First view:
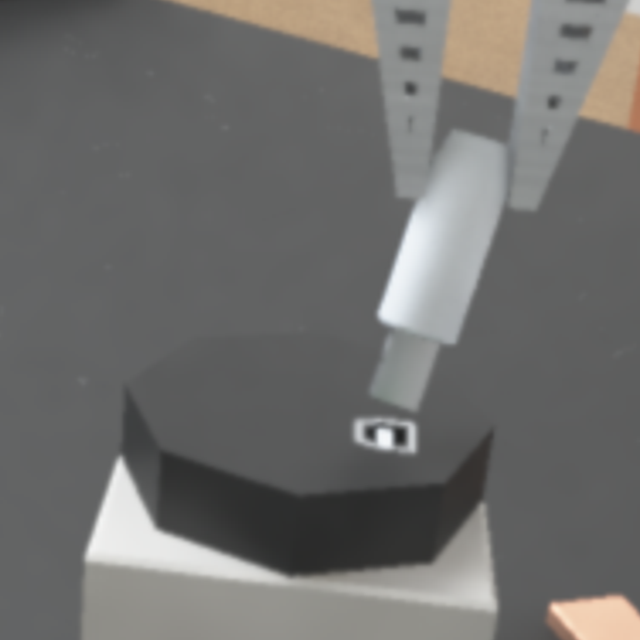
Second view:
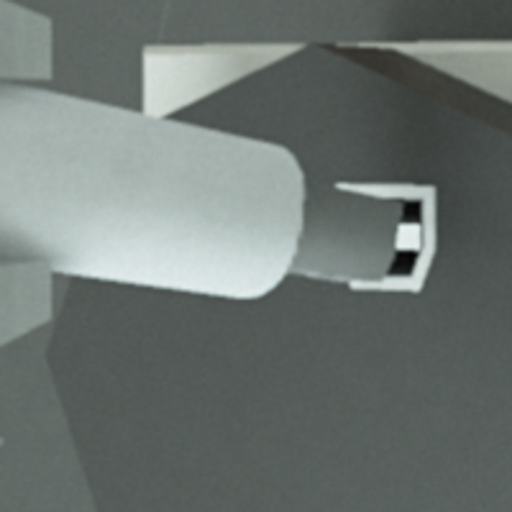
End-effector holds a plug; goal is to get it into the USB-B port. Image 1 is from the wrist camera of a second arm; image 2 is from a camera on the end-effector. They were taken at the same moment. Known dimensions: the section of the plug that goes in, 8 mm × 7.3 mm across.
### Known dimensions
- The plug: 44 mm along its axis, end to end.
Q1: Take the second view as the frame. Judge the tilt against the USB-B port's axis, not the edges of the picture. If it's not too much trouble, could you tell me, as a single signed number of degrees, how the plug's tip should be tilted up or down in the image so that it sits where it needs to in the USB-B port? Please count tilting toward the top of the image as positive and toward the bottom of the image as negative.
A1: +15°
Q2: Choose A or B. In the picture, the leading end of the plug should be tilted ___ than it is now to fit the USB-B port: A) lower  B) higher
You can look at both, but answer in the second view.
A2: B
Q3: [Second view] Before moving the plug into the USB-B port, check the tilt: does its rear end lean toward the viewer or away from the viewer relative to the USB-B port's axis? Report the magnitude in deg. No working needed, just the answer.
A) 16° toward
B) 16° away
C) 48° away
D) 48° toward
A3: B
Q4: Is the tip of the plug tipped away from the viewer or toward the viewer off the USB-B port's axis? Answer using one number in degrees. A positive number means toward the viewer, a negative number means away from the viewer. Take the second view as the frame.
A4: 16
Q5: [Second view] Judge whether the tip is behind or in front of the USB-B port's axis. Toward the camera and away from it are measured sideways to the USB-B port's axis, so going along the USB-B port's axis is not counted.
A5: In front
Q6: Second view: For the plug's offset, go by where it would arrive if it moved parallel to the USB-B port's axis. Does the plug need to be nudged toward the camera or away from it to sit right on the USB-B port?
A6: Away from it
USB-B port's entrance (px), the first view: (385, 434)
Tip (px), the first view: (391, 402)
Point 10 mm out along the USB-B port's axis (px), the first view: (392, 379)
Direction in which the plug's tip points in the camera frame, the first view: [-0.31, 0.95, 0.11]
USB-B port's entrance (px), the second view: (385, 237)
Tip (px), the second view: (368, 241)
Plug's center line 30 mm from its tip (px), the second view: (64, 184)
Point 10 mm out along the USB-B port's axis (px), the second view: (325, 246)
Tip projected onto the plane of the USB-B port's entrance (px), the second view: (409, 235)
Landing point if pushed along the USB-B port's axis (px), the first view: (386, 441)
